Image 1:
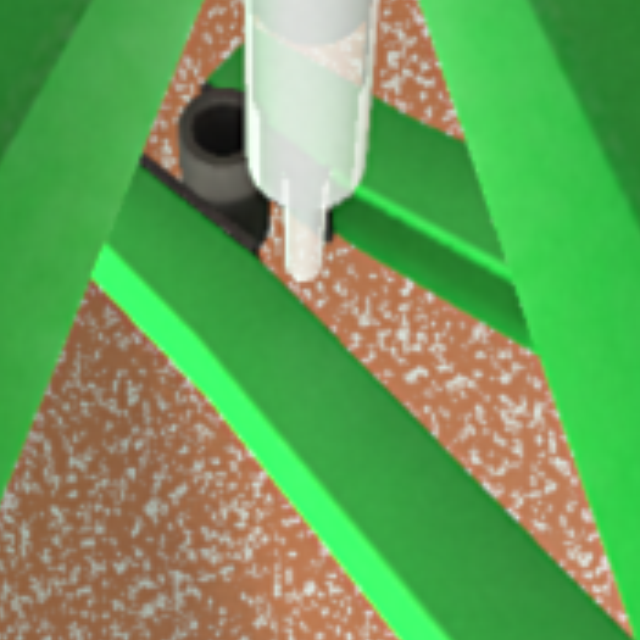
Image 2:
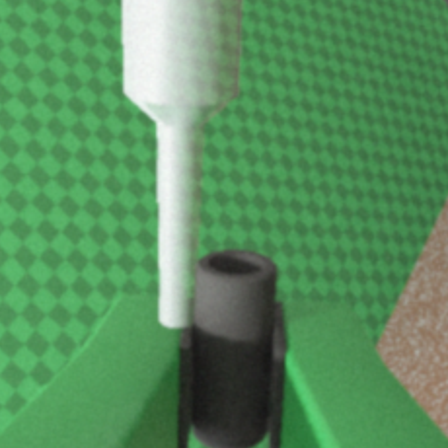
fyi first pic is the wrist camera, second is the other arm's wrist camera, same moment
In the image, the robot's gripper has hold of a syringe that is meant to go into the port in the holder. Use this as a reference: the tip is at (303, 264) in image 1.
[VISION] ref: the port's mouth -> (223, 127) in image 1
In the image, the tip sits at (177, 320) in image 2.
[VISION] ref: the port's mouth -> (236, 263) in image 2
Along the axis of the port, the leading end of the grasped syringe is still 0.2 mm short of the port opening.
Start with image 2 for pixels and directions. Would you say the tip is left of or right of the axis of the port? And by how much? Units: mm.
Left, 6.6 mm

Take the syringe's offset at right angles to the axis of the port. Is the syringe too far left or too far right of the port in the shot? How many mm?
Left, 6.6 mm
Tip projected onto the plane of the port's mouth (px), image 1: (303, 265)
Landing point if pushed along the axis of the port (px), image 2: (177, 321)
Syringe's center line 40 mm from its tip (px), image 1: (309, 73)
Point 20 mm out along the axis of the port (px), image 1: (219, 33)
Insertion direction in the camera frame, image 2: [-0.03, 0.89, 0.45]

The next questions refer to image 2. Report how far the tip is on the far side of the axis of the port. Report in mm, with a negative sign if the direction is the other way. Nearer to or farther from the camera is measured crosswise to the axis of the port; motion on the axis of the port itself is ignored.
-16.7

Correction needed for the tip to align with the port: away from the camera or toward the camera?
Away
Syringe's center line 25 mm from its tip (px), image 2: (181, 87)

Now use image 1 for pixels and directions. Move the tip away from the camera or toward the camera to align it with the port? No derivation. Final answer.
Away
